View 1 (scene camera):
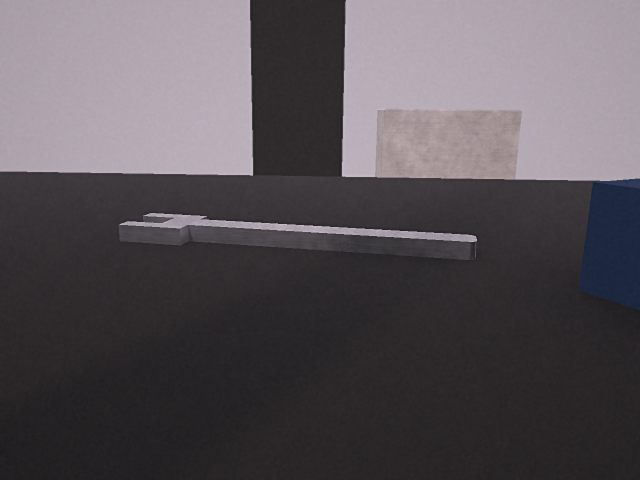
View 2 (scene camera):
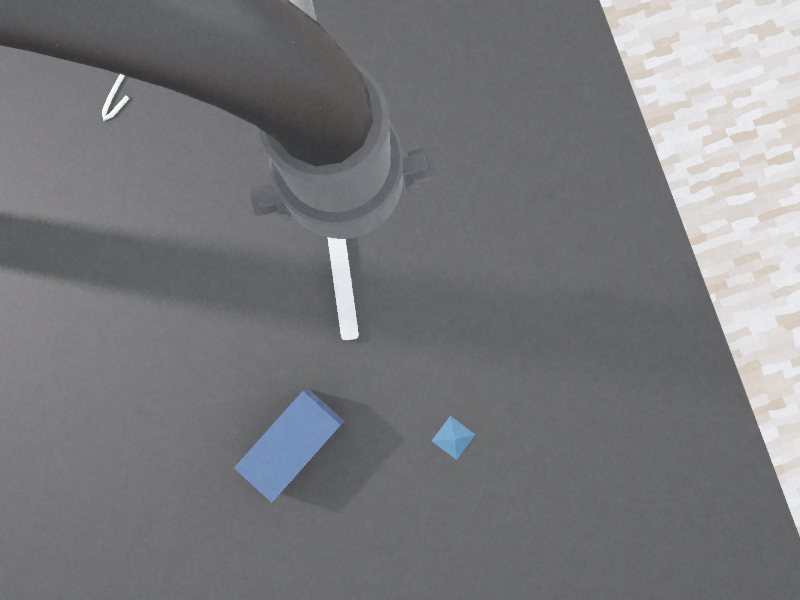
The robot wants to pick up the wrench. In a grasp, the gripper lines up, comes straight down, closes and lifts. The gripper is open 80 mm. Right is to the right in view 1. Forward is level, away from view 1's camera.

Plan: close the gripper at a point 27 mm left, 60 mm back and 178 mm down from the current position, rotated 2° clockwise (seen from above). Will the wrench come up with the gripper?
No.
